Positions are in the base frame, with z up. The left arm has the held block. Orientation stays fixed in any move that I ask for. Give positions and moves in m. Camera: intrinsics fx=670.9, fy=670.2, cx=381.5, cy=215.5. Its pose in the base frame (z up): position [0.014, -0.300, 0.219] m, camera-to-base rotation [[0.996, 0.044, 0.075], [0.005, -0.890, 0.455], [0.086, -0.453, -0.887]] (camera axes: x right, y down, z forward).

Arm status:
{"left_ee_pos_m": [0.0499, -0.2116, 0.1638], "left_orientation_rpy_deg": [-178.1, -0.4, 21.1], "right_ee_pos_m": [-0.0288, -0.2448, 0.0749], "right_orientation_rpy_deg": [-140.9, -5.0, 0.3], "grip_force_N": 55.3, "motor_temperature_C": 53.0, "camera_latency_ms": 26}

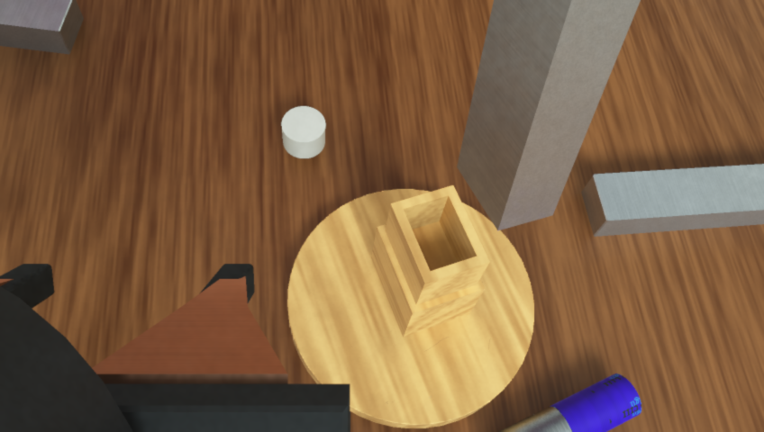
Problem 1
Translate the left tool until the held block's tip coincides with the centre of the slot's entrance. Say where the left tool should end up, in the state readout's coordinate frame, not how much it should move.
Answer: [0.0437, -0.2001, 0.1187]
